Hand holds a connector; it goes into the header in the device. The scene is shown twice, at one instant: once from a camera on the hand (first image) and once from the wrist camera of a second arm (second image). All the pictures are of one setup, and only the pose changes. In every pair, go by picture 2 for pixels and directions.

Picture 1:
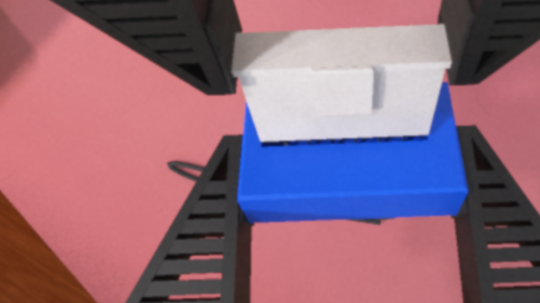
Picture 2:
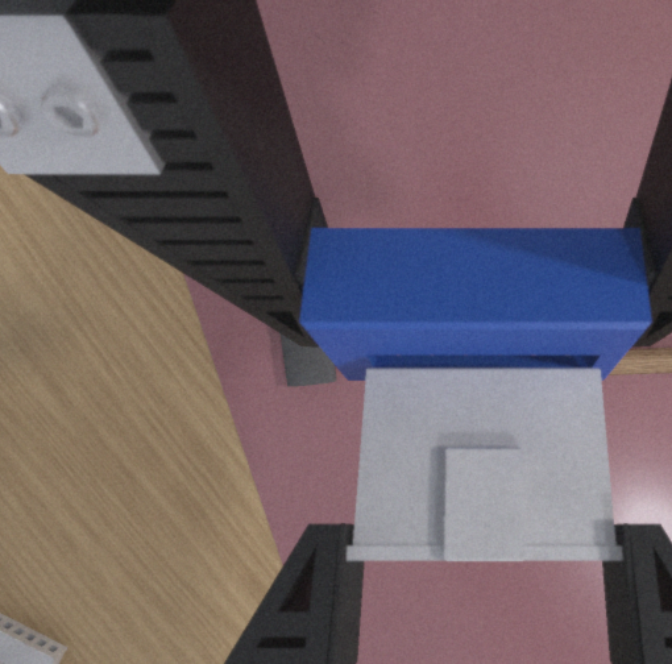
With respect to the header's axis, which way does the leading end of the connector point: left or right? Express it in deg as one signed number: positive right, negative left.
0
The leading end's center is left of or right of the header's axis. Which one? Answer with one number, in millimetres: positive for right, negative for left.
0.0
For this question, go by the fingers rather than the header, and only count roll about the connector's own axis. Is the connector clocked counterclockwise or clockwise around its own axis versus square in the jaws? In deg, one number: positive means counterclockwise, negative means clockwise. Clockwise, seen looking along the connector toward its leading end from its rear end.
0
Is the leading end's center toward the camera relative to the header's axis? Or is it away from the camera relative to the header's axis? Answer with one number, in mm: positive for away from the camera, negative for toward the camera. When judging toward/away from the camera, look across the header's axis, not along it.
0.0
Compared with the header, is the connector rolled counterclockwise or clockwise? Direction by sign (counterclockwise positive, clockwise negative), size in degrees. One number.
0
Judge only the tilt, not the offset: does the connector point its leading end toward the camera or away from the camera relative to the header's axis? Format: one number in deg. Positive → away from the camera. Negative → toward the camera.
0
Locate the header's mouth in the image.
(483, 362)
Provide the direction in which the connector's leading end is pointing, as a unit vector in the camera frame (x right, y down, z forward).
[0.00, -0.93, 0.36]

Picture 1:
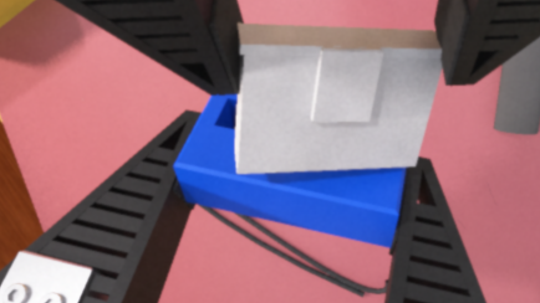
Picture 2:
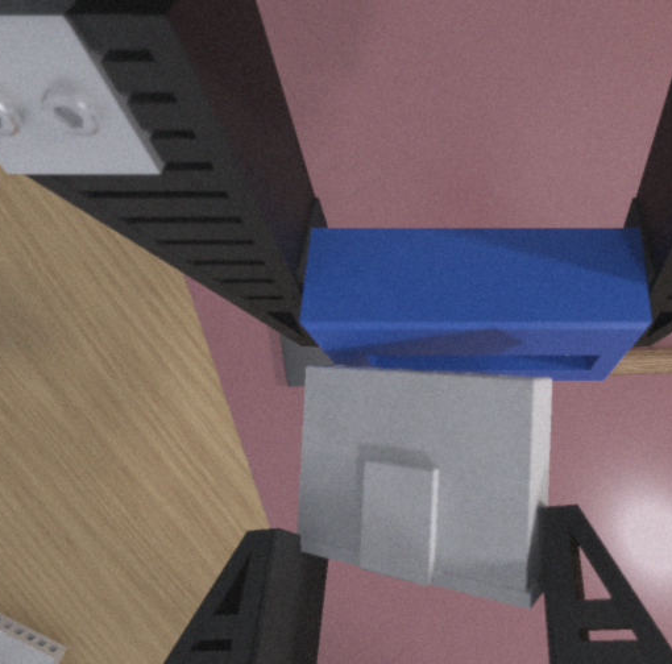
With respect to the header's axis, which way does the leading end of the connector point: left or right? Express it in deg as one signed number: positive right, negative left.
2
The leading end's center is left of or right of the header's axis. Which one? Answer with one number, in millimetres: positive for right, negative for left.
-9.9
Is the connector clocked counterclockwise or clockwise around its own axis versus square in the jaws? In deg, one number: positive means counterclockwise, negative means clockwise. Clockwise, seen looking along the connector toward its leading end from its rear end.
12
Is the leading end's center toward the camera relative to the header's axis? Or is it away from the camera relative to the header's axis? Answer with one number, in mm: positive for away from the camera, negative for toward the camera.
-9.7
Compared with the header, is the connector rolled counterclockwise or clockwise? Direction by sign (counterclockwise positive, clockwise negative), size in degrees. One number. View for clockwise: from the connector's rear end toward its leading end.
24
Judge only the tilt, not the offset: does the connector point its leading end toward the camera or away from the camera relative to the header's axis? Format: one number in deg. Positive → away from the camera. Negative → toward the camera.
-19
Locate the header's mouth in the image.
(483, 362)
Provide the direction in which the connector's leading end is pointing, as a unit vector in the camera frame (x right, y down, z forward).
[0.04, -1.00, 0.04]

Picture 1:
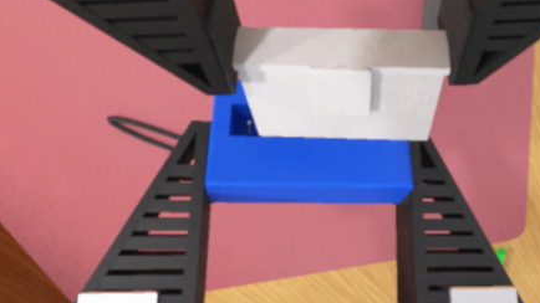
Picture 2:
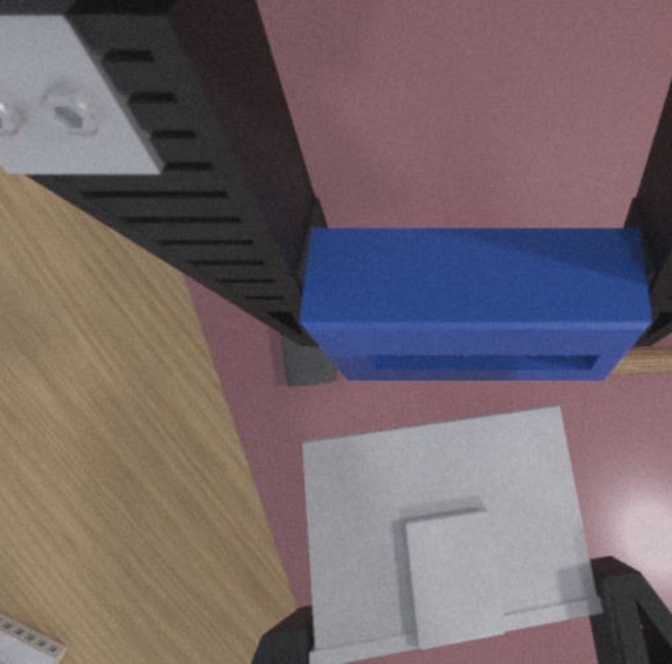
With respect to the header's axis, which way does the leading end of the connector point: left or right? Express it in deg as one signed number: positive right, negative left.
-9
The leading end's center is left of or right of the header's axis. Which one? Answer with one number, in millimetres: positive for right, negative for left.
-8.0
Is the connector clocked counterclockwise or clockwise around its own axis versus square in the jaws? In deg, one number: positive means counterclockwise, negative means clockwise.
-4
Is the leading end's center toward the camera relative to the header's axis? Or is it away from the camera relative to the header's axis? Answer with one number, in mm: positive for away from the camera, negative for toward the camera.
-5.0
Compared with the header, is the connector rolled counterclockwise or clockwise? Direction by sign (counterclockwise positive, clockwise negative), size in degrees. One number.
-4
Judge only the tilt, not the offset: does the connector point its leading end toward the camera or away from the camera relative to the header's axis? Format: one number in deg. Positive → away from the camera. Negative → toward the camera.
-5
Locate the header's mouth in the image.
(483, 362)
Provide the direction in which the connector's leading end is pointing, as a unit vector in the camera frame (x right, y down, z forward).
[-0.15, -0.95, 0.26]
